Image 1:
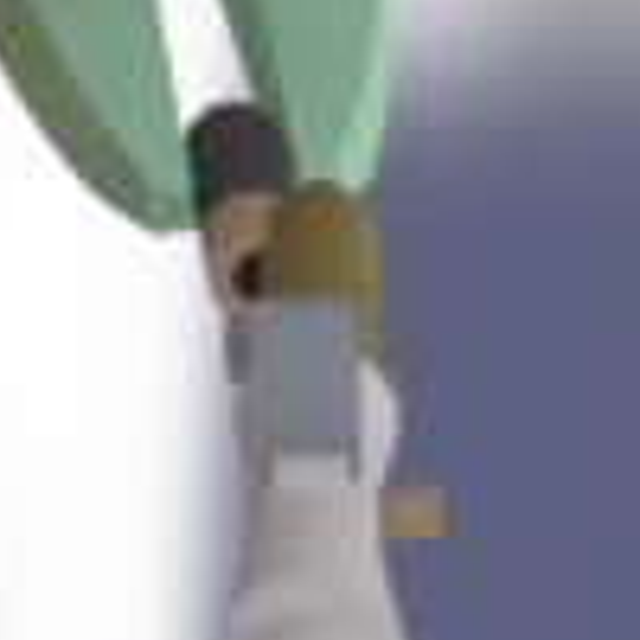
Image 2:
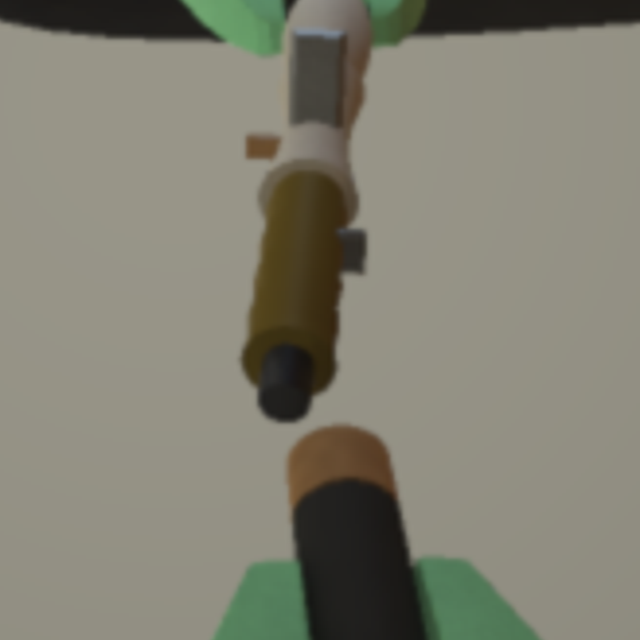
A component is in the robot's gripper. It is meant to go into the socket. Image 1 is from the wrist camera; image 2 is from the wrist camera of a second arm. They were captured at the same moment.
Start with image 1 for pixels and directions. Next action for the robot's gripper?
Tilt the component's rear end 9 degrees right and 3 degrees away from the camera, pivoting on its tip. Shift the component 5.8 mm left and 5.3 mm away from the camera. Then guide it straight in.
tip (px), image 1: (320, 203)
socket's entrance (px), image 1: (263, 277)
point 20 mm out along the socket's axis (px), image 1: (298, 419)
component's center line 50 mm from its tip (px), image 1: (310, 614)
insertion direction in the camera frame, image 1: [-0.02, -0.43, 0.90]
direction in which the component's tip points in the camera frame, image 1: [0.14, -0.42, 0.90]
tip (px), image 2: (283, 403)
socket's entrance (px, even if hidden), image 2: (338, 464)
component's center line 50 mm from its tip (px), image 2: (319, 106)
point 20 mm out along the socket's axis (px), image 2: (315, 317)
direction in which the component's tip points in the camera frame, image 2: [-0.16, 0.49, -0.86]
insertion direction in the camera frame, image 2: [0.00, 0.47, -0.88]
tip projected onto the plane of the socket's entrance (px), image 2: (284, 407)
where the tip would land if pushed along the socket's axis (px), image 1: (320, 200)
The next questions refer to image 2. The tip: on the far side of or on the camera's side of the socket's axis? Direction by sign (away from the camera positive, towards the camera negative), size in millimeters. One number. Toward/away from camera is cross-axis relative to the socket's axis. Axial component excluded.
-6.9
